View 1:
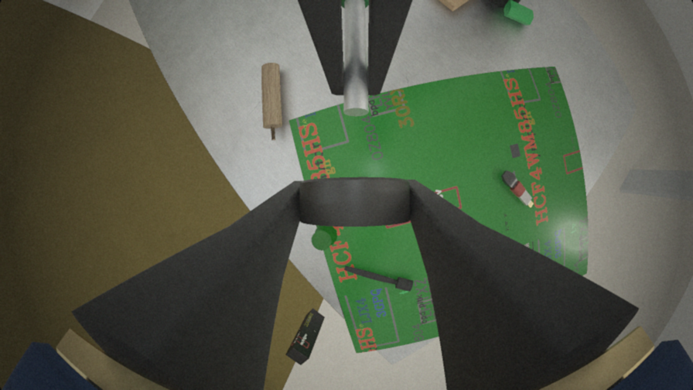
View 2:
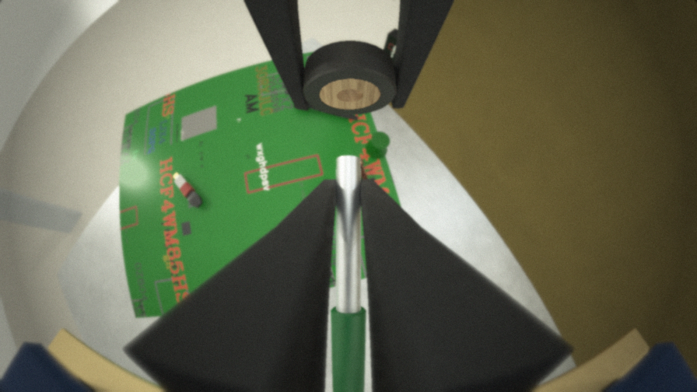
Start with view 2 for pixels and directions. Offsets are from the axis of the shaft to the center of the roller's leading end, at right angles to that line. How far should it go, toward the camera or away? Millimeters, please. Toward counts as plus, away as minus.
-2.9 mm
